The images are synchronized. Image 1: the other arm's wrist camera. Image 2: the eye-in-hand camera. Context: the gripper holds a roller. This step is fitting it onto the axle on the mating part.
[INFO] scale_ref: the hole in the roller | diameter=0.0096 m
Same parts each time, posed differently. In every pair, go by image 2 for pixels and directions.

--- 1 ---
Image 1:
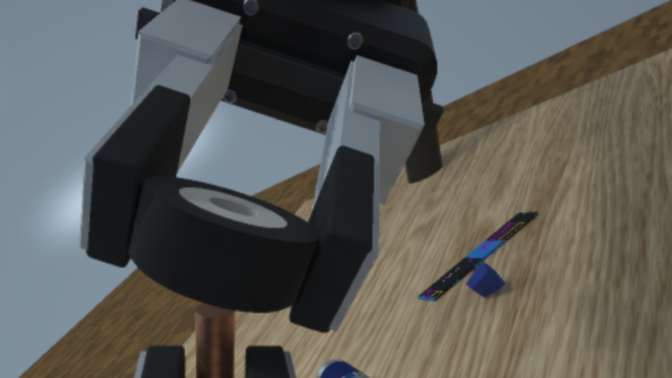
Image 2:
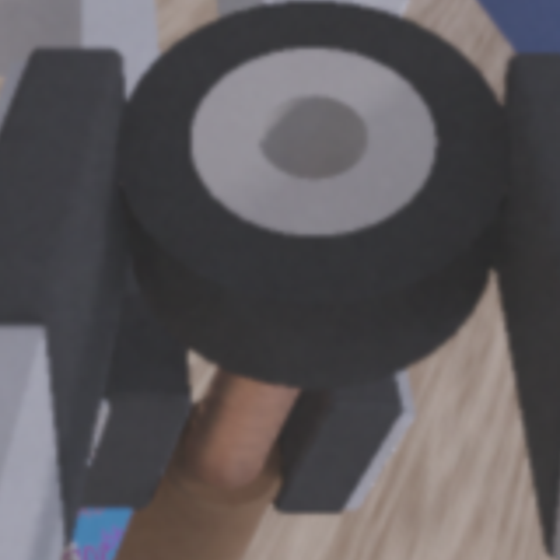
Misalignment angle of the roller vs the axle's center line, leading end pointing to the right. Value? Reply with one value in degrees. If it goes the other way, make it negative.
+13.5

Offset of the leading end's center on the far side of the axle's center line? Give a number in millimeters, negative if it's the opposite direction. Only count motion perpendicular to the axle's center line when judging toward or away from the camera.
+2.8
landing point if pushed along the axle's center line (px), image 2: x=287, y=289
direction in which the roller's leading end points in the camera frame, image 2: [0.01, 0.70, 0.72]

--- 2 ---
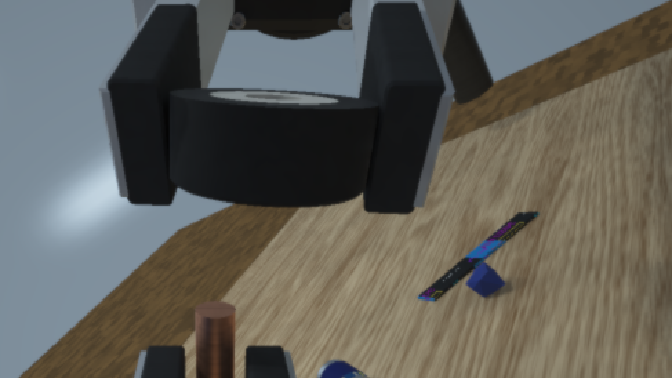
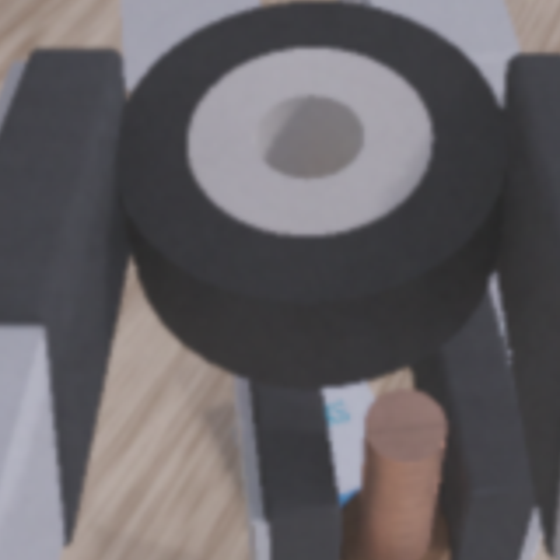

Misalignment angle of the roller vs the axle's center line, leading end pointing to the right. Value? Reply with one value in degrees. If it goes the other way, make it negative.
+2.4

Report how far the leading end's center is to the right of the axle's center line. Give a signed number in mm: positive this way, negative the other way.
-10.1

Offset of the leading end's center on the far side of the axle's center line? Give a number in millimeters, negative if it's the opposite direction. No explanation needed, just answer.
+4.0
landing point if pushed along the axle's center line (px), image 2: x=312, y=384
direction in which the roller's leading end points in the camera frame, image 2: [0.05, 0.70, 0.72]
